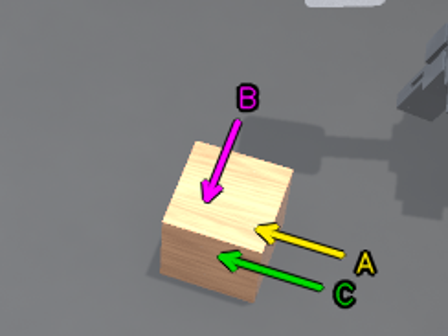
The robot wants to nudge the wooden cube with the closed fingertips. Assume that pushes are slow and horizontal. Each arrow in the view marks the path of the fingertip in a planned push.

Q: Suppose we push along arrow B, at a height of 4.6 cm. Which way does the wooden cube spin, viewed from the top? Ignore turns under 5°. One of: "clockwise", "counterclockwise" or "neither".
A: counterclockwise
